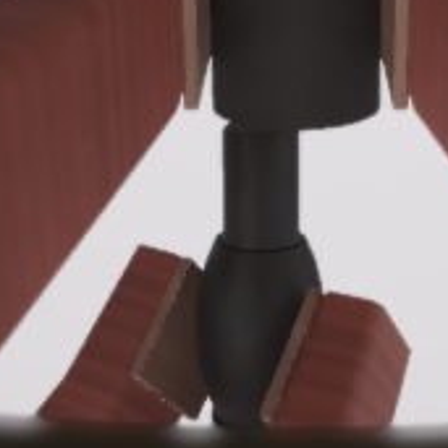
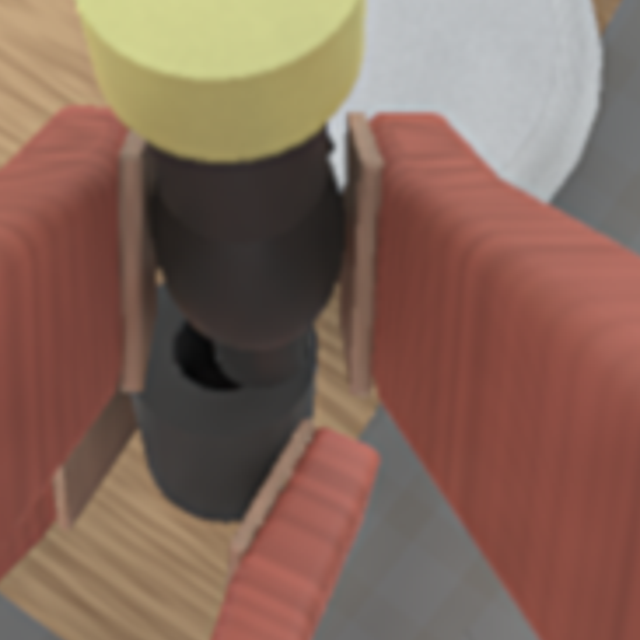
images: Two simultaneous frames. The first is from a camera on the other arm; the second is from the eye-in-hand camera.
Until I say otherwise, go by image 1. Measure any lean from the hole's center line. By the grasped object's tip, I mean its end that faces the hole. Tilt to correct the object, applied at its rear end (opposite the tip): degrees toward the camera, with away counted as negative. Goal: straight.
-6°

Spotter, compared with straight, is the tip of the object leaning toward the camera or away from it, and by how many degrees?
Away from the camera, 6°

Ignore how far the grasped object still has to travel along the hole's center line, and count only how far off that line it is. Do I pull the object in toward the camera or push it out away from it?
Pull it in toward the camera, 1 mm.

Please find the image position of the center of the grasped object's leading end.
[261, 126]

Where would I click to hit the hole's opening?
[296, 105]

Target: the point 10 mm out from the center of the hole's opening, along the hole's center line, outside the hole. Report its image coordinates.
[296, 171]

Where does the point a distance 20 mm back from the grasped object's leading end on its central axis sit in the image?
[260, 257]

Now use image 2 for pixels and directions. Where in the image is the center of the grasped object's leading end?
[261, 345]

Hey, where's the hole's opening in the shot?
[221, 347]

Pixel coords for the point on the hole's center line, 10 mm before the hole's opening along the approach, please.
[219, 309]

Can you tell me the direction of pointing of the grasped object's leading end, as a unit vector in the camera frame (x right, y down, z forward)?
[0.05, 0.50, 0.86]

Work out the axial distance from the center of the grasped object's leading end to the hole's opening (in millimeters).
3

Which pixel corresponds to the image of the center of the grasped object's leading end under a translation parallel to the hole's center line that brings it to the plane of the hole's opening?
[261, 358]

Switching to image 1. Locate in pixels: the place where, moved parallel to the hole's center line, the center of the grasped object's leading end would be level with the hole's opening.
[260, 103]

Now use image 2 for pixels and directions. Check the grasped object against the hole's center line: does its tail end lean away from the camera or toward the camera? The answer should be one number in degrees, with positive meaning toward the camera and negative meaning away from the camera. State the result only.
+5

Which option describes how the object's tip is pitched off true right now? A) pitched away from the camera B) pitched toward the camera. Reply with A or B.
A
